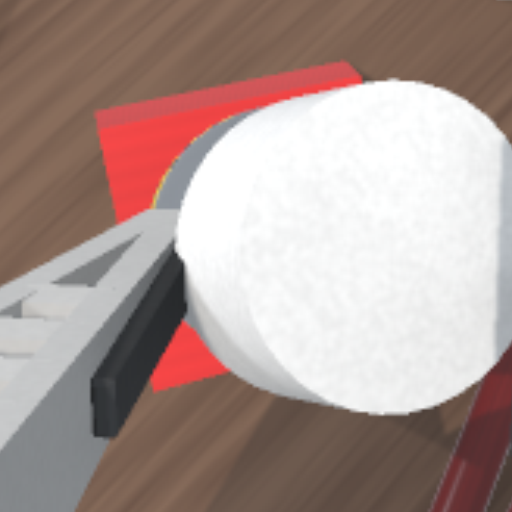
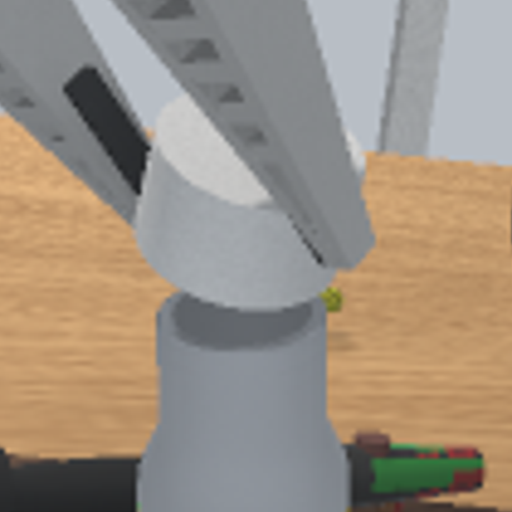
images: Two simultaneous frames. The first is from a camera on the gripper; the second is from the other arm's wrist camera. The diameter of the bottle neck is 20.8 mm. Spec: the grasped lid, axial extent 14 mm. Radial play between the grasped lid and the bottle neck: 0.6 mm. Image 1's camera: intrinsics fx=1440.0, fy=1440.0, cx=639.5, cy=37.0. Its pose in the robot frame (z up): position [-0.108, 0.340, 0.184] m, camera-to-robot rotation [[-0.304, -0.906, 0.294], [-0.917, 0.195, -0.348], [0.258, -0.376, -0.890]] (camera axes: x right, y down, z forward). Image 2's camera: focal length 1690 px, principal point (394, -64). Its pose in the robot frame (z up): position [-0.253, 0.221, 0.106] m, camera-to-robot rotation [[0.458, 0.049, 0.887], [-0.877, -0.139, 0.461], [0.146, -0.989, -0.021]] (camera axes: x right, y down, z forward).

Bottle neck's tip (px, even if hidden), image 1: (309, 234)
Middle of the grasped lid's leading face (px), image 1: (322, 244)
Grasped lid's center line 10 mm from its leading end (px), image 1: (376, 244)
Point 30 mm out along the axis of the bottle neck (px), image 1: (359, 240)
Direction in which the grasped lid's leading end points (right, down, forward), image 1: [-0.59, 0.12, 0.80]
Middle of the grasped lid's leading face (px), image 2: (237, 242)
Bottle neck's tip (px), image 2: (242, 311)
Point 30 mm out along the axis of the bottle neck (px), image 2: (240, 77)
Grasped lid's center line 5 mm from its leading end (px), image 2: (245, 208)
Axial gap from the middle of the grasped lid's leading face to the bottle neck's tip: 9.3 mm
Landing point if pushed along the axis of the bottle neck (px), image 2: (237, 313)
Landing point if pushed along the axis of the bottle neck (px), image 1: (309, 242)
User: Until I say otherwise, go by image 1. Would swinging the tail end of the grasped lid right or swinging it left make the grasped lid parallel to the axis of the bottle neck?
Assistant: Left
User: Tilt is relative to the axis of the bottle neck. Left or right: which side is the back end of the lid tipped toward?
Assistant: Right
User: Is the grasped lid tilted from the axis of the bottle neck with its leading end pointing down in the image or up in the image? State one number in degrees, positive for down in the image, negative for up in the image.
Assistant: 1
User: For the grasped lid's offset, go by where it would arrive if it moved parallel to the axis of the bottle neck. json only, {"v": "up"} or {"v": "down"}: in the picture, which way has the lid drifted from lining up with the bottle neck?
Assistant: {"v": "down"}
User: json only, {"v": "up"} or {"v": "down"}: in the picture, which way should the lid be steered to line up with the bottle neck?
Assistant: {"v": "up"}
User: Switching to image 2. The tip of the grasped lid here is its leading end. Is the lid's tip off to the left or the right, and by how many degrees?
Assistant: The left, 12°
